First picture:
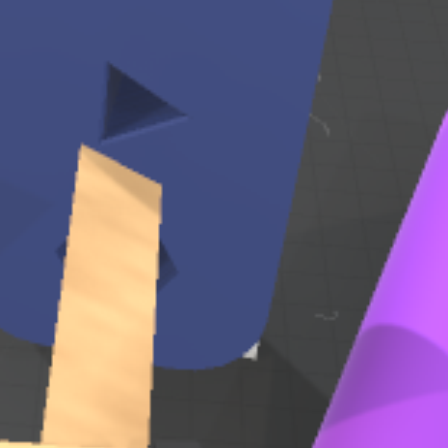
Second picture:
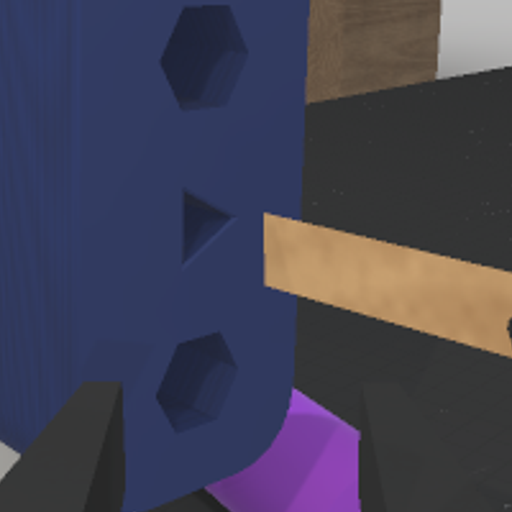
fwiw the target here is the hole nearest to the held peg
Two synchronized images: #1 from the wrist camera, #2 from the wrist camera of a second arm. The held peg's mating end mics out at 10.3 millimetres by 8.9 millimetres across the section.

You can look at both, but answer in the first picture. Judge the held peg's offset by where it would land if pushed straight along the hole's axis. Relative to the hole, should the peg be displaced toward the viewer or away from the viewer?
Away from the viewer

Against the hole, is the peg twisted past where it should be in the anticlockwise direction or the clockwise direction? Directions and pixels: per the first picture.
anticlockwise

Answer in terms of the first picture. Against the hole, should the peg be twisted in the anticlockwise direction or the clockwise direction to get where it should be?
clockwise
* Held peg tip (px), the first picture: (107, 182)
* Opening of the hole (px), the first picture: (131, 109)
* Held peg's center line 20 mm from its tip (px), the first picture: (95, 308)
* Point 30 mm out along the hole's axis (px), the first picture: (84, 273)
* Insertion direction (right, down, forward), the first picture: [0.20, -0.62, 0.76]
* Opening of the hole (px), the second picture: (201, 225)
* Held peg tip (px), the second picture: (278, 243)
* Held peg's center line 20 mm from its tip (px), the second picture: (402, 276)
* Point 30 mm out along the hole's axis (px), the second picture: (356, 275)
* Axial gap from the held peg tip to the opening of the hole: 15.9 mm
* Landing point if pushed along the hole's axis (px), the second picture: (201, 219)
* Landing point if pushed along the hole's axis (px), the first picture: (131, 102)
